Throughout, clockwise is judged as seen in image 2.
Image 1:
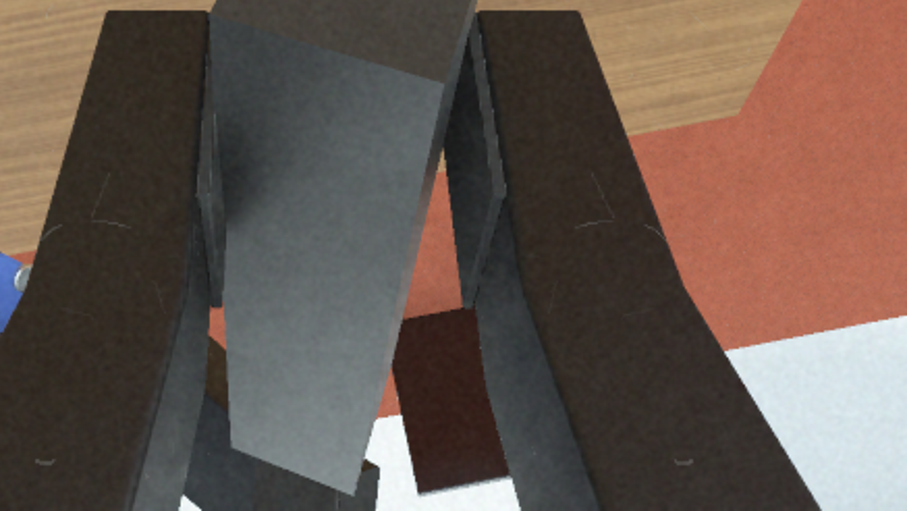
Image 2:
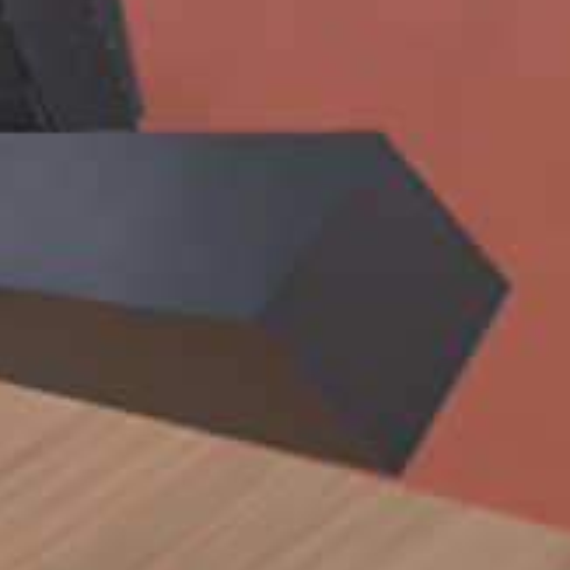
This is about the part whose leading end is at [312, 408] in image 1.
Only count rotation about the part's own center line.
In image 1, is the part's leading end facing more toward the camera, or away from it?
Away
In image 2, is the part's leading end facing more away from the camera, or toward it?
Toward
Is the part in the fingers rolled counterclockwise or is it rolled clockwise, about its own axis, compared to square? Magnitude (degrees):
Counterclockwise, 20°
